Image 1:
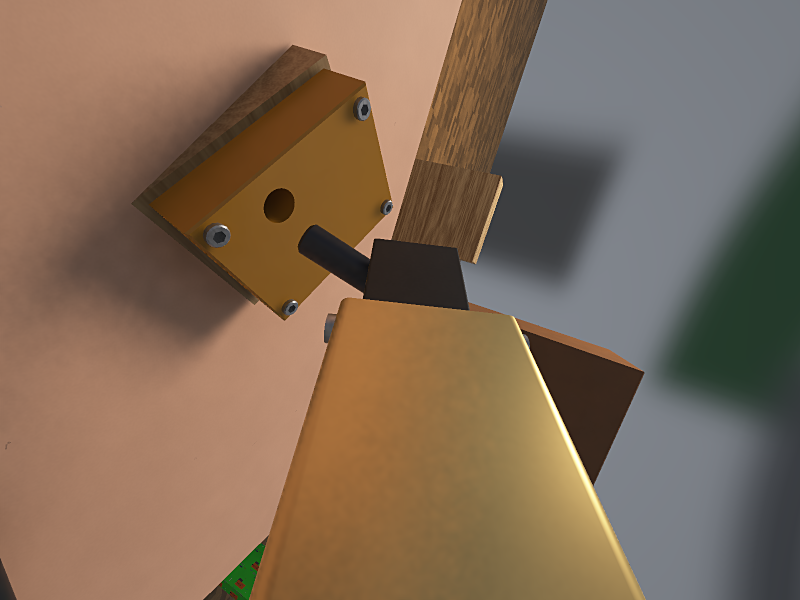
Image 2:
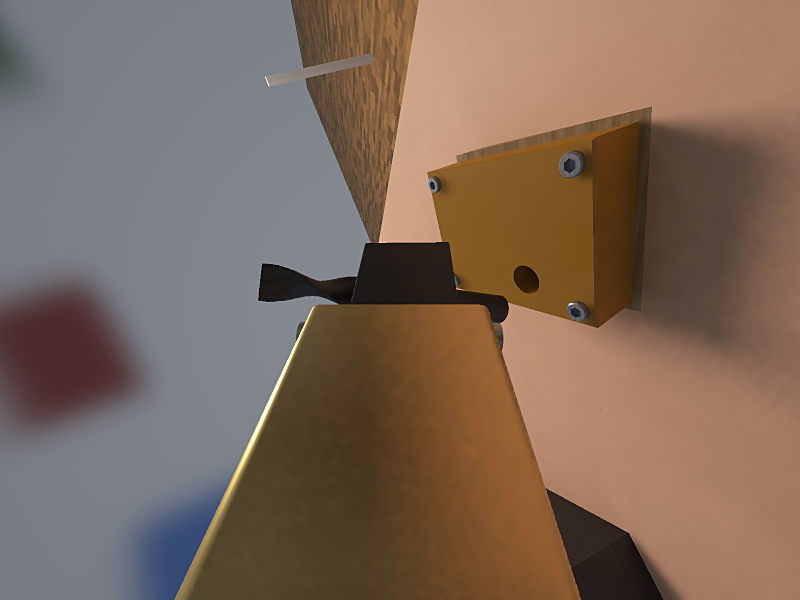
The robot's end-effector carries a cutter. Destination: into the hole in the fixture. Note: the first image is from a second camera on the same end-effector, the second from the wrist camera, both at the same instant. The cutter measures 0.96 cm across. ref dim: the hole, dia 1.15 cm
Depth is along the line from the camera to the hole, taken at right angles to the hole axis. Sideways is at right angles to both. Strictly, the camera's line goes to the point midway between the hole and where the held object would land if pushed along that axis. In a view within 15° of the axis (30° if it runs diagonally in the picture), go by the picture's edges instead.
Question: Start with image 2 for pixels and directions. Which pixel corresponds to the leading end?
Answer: [500, 309]
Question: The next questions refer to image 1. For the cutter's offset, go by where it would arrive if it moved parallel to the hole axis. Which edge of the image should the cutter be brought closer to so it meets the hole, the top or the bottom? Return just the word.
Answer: top
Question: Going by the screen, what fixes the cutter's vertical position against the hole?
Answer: Bring it higher
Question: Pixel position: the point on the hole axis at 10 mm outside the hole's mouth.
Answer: [300, 218]
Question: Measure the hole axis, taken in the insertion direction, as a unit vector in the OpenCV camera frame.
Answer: [-0.77, -0.50, 0.38]
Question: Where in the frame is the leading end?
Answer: [305, 236]
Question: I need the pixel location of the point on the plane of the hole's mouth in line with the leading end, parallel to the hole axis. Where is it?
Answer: [264, 211]
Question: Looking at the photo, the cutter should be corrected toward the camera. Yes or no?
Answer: No
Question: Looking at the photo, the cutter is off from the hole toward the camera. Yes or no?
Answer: Yes
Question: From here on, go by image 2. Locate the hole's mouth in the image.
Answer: [525, 279]
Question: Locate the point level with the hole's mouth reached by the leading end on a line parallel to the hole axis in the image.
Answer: [537, 287]
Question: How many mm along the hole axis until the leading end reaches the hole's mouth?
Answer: 19.0 mm
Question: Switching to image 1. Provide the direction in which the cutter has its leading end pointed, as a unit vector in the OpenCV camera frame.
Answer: [-0.84, -0.53, -0.13]
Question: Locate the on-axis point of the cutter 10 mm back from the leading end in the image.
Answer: [335, 256]
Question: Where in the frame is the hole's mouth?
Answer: [279, 206]
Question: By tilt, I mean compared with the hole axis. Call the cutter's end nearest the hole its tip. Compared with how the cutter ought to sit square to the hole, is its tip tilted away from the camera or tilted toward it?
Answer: Toward it
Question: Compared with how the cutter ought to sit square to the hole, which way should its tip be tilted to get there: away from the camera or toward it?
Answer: Away from the camera
